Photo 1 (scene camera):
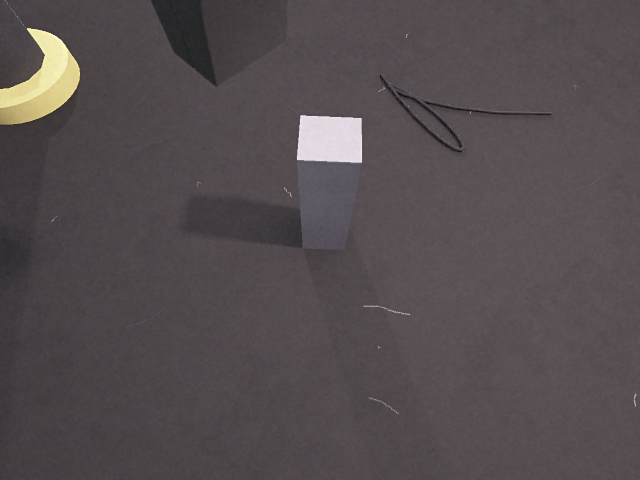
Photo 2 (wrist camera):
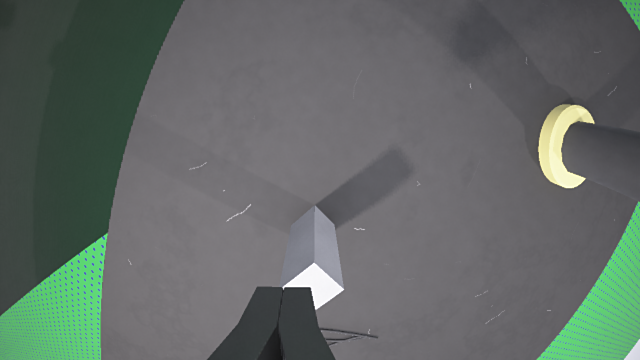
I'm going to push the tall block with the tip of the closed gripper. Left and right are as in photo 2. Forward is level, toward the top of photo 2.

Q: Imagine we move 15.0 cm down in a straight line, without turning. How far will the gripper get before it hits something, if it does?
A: All the way
